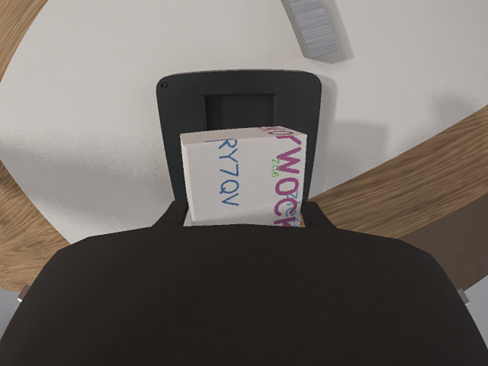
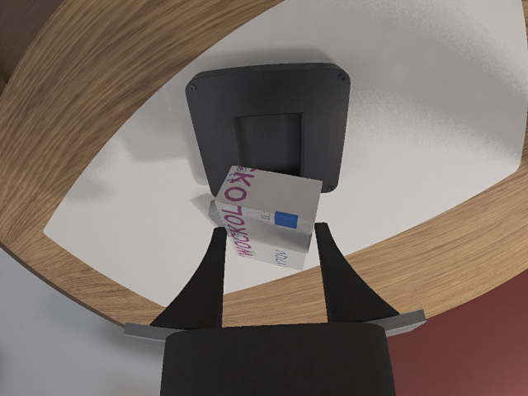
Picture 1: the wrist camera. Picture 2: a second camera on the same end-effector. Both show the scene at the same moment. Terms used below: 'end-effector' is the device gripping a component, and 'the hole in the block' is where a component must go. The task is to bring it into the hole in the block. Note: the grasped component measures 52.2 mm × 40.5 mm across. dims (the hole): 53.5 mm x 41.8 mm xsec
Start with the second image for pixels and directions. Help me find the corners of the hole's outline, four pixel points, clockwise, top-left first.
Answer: [236, 119], [302, 115], [300, 179], [246, 183]

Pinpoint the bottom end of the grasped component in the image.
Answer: [278, 205]

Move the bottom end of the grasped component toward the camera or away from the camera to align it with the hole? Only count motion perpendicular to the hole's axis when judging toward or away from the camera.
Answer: away

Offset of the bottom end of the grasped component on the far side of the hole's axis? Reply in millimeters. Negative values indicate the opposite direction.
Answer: -2.4

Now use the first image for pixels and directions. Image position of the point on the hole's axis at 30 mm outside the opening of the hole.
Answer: [238, 159]

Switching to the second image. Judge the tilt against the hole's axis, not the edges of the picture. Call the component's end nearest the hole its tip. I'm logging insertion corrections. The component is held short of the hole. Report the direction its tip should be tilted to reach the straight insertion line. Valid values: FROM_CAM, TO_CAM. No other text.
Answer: FROM_CAM

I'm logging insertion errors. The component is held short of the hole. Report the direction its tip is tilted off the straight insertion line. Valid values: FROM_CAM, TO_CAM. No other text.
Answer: TO_CAM

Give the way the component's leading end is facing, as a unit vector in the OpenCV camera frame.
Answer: [0.29, -0.78, 0.56]

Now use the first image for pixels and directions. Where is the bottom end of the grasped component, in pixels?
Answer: [234, 189]

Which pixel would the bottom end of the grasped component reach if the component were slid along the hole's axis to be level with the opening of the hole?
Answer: [238, 141]

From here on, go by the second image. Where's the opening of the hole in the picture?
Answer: [271, 151]

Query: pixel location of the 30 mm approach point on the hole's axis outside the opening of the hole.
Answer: [273, 179]

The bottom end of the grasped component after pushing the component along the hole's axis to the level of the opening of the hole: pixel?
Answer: [273, 148]

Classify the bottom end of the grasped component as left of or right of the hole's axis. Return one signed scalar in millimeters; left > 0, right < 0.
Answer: -1.2

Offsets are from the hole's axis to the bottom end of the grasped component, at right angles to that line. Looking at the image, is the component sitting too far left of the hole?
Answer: No

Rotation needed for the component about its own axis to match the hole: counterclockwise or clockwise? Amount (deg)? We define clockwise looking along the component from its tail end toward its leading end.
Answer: counterclockwise, 1 deg

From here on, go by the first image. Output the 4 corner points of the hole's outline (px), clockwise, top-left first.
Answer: [204, 98], [274, 96], [271, 174], [210, 175]

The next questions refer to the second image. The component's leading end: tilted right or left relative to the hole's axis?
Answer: right

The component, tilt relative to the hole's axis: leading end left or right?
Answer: right

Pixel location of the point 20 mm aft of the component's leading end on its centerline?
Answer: [267, 239]

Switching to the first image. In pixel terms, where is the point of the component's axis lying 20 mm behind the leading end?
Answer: [249, 211]

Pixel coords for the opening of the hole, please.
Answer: [240, 138]
